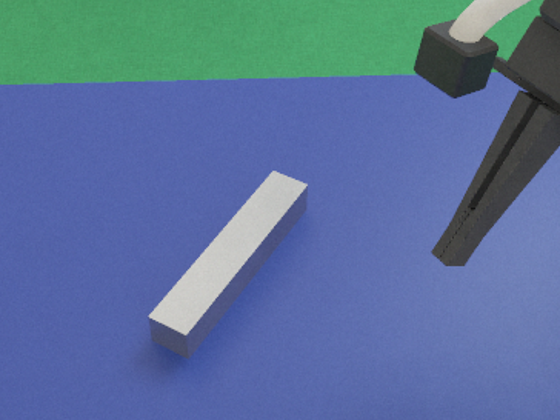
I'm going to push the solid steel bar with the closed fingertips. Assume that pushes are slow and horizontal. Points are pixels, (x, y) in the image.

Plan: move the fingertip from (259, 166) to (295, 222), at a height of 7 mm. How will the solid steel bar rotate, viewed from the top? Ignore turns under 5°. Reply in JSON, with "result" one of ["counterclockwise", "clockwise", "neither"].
{"result": "clockwise"}
